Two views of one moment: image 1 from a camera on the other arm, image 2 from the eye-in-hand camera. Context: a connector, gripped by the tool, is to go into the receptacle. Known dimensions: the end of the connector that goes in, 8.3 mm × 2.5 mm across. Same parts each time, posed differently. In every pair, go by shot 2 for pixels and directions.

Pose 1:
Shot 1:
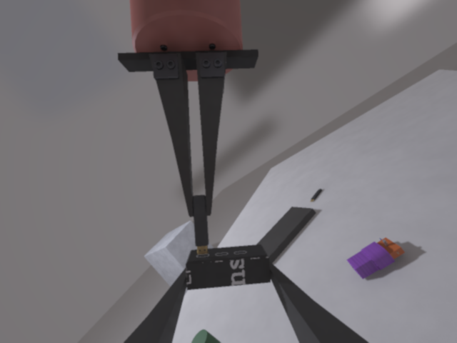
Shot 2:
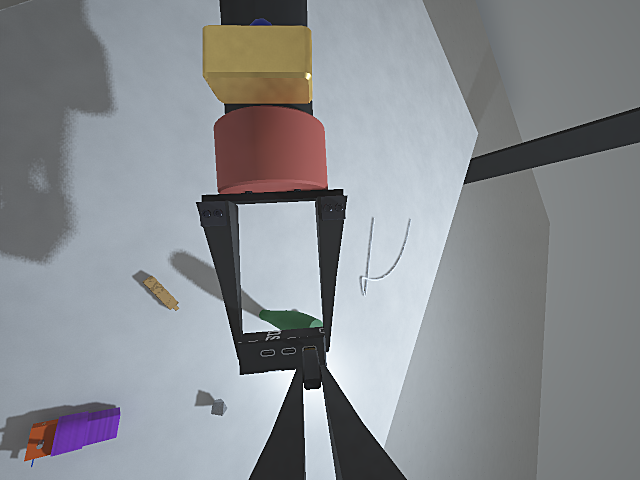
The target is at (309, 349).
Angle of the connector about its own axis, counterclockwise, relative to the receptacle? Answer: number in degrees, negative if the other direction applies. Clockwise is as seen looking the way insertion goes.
0

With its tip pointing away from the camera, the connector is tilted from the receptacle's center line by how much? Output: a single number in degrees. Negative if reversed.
0

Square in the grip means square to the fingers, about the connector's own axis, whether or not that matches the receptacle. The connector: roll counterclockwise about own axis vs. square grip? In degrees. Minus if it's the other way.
0

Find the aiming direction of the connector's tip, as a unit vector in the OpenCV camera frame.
[-0.08, 0.02, 1.00]

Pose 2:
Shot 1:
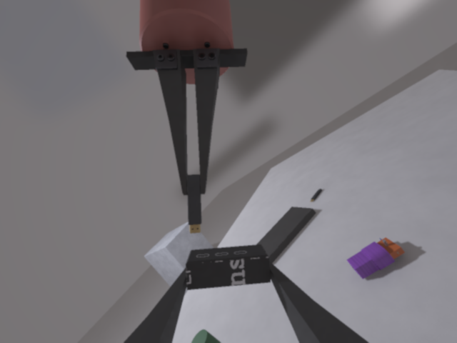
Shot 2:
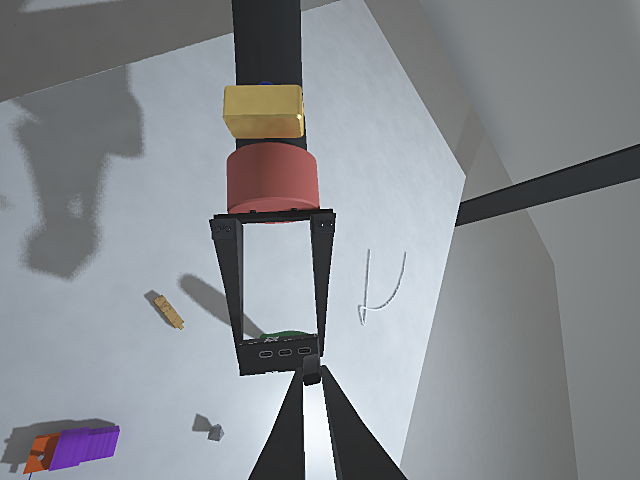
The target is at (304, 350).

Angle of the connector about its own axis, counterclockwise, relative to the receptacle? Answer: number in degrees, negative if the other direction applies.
+7

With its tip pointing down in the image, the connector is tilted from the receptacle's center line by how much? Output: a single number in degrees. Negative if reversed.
-1

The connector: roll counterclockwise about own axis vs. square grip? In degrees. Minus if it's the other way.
+7

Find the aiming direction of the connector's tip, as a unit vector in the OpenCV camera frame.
[-0.04, 0.18, 0.98]

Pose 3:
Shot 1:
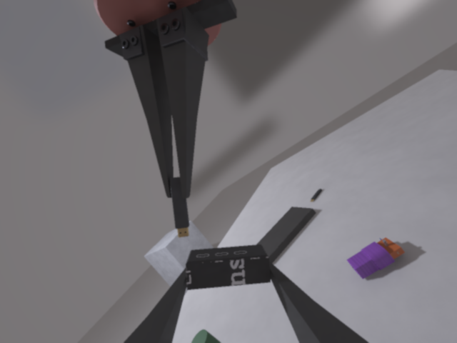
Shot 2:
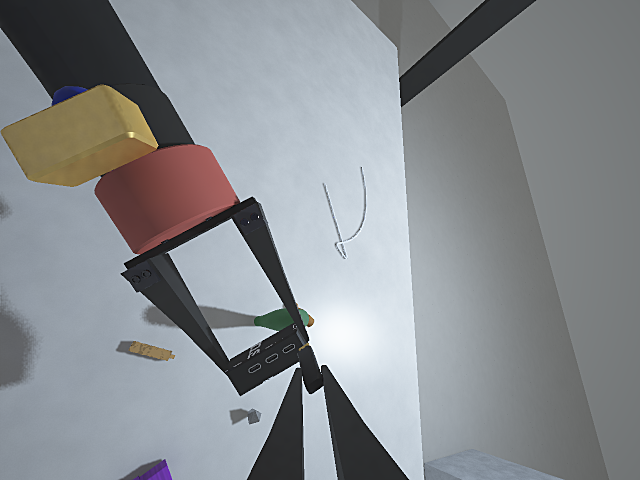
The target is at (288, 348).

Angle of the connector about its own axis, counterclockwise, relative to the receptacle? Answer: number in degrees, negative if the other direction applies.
+2

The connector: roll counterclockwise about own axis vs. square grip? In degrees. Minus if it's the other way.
+28

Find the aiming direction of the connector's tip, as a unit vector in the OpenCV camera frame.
[-0.19, -0.05, 0.98]

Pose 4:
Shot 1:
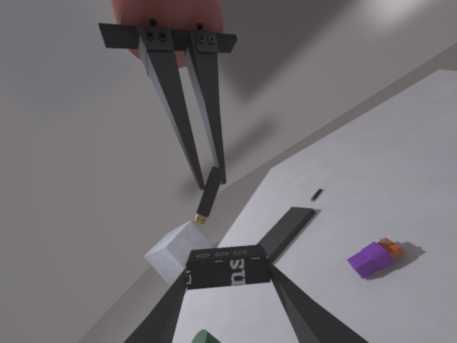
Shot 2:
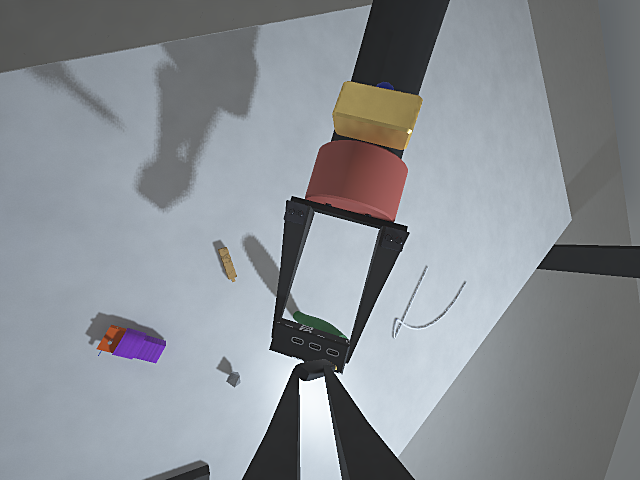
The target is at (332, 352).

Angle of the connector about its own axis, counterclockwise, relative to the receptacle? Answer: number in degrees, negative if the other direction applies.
-9

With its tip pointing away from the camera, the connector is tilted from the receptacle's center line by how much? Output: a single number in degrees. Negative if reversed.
+10

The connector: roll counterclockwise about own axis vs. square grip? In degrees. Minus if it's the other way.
-34

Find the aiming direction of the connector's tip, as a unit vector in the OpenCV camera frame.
[0.41, 0.33, 0.85]

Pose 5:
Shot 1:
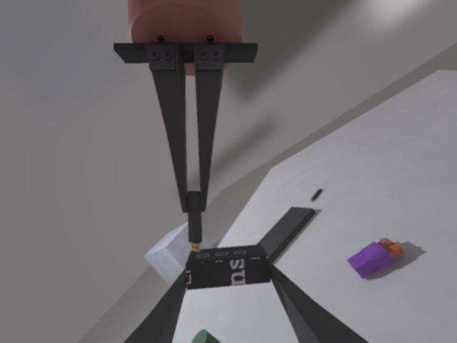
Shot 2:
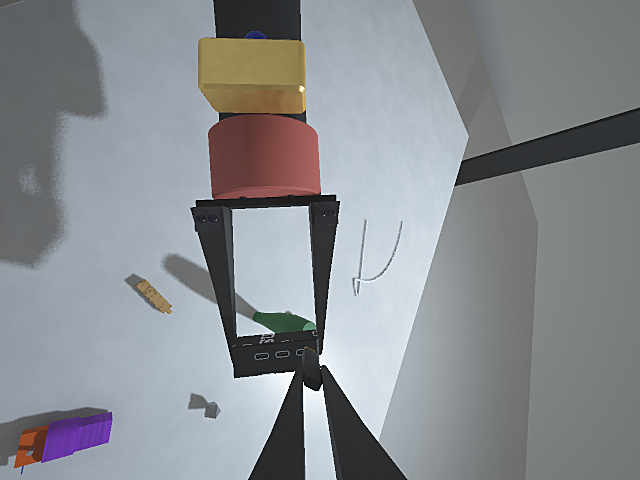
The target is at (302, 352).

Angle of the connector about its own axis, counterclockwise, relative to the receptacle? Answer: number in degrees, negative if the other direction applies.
-32

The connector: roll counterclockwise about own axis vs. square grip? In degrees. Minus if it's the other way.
-32

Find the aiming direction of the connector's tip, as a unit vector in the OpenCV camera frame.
[-0.08, 0.02, 1.00]
